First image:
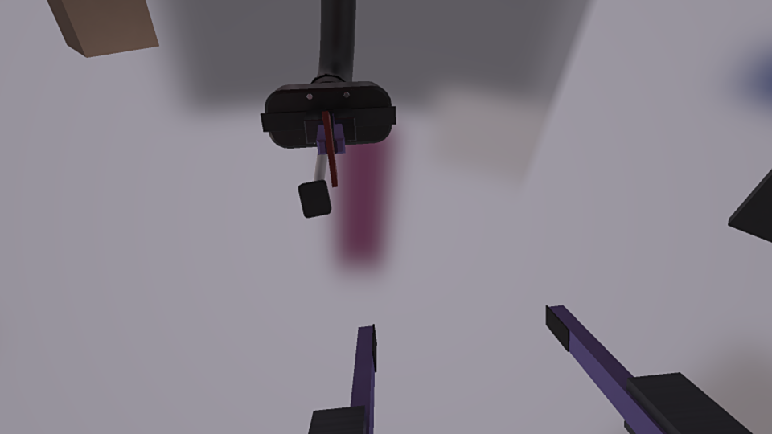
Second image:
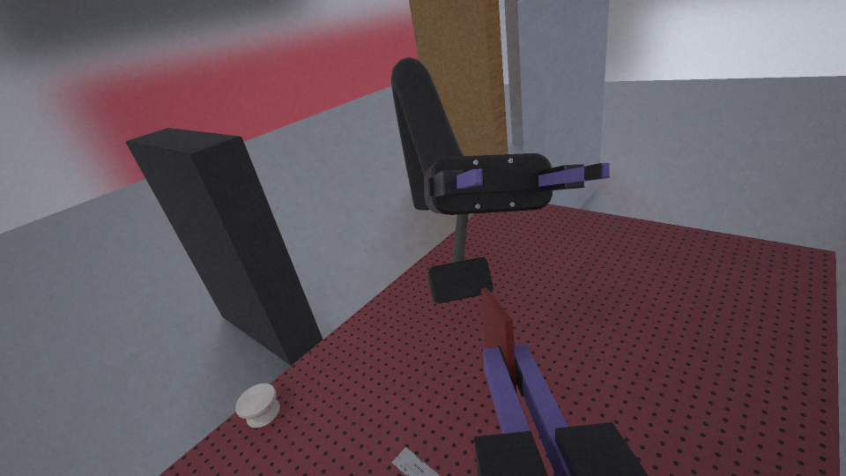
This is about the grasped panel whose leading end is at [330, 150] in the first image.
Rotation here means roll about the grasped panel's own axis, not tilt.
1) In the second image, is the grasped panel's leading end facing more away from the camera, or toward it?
Away
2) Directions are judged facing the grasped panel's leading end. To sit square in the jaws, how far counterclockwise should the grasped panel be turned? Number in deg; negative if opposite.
-2.2
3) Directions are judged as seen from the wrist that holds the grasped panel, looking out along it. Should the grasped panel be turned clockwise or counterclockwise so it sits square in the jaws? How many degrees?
2.2 degrees counterclockwise
